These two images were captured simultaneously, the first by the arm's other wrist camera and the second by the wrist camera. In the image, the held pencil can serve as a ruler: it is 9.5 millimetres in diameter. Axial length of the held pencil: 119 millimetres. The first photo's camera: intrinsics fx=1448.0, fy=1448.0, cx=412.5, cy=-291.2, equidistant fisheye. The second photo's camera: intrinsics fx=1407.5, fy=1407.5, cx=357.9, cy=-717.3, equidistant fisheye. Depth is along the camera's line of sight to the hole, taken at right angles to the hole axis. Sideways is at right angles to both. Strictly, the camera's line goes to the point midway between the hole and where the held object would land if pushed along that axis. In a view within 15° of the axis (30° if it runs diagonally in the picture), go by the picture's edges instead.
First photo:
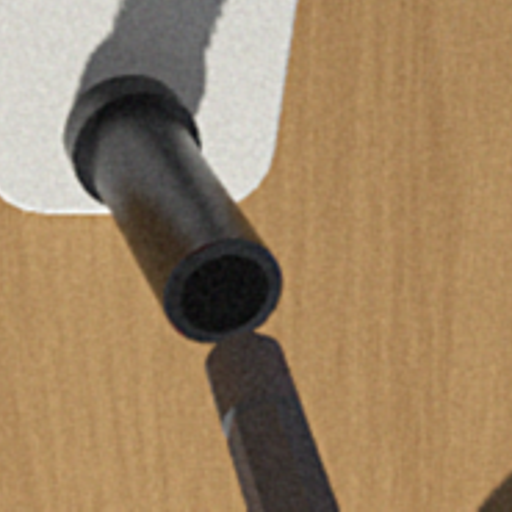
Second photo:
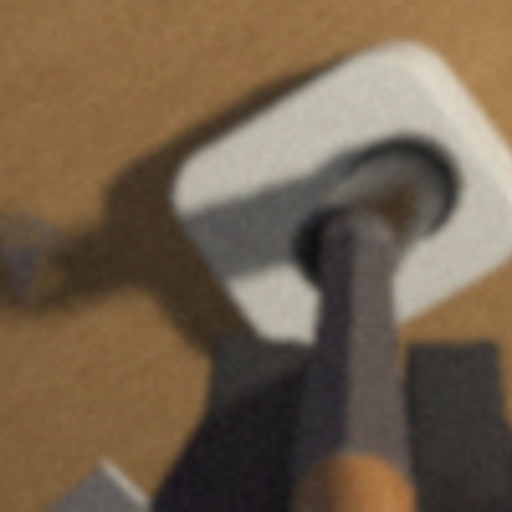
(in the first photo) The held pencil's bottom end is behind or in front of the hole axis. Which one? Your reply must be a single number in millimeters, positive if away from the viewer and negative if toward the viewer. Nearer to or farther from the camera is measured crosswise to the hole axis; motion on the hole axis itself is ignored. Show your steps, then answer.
The first photo: leading end at (242, 354), hole at (225, 294)
The second photo: leading end at (359, 242), hole at (342, 254)
Let g be the gap along the axis, d the offset away from the first photo's camera, and s the offset to the right in the first photo
s ≈ -2.1 mm
In the first photo it looks 7.2 mm out along the axis: 0.59 g + 0.81 d + 0.01 s = 7.2
In the second photo it looks -2.7 mm out along the axis: 0.37 g - 0.89 d + 0.28 s = -2.7
Solving: g = 5.7 mm, d = 4.8 mm
Final answer: 4.8
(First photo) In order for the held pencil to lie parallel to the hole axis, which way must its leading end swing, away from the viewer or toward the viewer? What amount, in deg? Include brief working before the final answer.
Leading end at (242, 354)
10 mm back along its center line: (261, 415)
If it were straight, that would be at (271, 400)
The difference has a component of 9.6 px away from the viewer
At about 6.63 px/mm, that's 9.6 / 6.63 = 1.4 mm
Its tail end leans asin(1.4 / 10) = 8° that way, so its leading end points toward the viewer
Final answer: Away, 8°
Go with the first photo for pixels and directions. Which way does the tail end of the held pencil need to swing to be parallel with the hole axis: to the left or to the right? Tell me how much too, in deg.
Right, 11°
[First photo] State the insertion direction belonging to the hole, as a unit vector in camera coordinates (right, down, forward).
[-0.42, -0.16, 0.89]
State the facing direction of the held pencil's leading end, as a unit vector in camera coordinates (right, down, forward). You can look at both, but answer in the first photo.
[-0.31, -0.36, 0.88]
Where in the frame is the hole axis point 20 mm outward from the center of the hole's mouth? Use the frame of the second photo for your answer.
(304, 294)
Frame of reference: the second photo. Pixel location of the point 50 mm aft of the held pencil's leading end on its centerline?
(357, 339)
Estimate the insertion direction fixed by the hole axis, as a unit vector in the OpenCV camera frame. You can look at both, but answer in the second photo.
[0.23, 0.38, 0.90]
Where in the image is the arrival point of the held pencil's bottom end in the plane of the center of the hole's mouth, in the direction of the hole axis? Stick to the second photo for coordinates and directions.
(368, 232)
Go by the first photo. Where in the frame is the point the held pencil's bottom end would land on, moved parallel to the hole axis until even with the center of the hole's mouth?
(226, 329)
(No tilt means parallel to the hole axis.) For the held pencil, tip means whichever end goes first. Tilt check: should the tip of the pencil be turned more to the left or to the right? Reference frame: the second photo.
right
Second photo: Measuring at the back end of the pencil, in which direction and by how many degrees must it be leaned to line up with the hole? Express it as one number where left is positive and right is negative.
+13°
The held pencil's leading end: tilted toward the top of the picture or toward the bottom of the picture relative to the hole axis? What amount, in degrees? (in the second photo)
Down, 4°
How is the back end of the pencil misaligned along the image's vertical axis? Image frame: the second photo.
Tilted up
